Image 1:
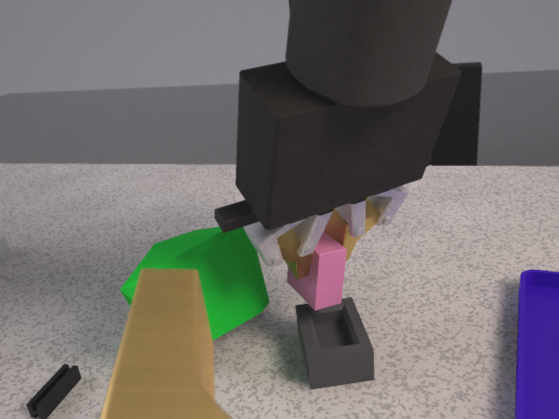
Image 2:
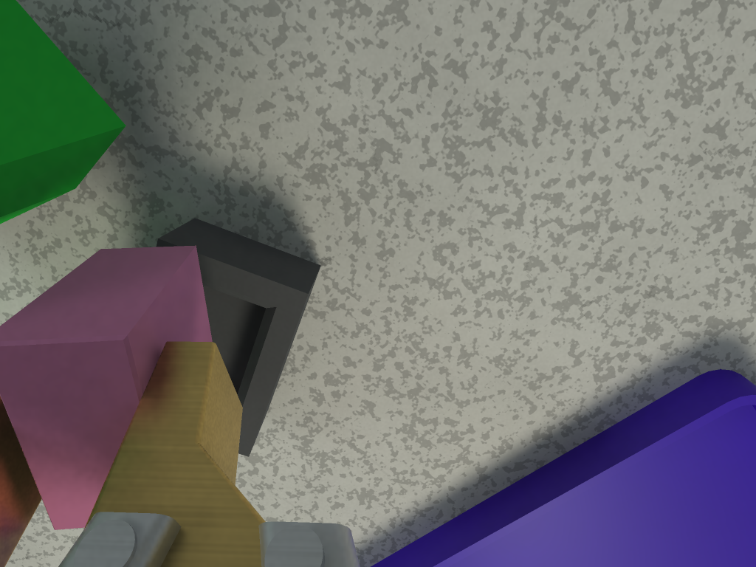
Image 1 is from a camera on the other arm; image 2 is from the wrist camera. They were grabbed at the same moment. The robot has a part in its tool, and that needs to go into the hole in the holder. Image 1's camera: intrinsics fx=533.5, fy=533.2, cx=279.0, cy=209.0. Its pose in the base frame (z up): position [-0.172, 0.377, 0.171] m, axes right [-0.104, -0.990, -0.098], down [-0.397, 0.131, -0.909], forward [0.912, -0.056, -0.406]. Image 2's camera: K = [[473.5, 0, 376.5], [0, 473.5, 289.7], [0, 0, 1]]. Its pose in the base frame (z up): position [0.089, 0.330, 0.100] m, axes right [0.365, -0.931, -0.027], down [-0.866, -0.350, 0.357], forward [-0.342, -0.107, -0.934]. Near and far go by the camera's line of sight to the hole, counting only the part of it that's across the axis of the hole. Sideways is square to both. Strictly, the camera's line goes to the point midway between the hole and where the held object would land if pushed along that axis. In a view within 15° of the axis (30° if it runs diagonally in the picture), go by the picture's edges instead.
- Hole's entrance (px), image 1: [331, 325]
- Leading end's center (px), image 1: [313, 293]
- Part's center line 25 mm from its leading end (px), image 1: [316, 246]
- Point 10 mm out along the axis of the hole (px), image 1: [330, 307]
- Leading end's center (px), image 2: [165, 321]
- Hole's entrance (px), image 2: [207, 357]
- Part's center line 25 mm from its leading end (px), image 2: [101, 419]
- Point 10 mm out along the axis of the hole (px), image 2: [187, 384]
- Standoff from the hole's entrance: 1.14 cm
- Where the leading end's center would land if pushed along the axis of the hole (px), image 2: [192, 296]
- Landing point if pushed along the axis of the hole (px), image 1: [314, 312]

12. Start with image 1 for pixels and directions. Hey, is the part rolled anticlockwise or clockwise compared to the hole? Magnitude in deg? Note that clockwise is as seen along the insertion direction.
Anticlockwise, 22 degrees

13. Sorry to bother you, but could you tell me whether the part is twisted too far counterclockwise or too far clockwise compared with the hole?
Counterclockwise

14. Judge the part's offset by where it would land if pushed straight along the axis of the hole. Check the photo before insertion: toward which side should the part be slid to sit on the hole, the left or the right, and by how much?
The right, 7.5 mm

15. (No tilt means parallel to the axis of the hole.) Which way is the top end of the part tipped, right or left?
It's tipped right.

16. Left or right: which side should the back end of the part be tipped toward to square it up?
Left

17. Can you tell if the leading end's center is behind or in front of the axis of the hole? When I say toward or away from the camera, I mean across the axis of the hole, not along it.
Behind

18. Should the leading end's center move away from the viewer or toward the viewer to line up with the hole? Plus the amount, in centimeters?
Toward, 1.09 cm

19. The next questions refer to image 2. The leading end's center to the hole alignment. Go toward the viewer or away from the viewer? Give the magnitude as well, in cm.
Away, 0.88 cm
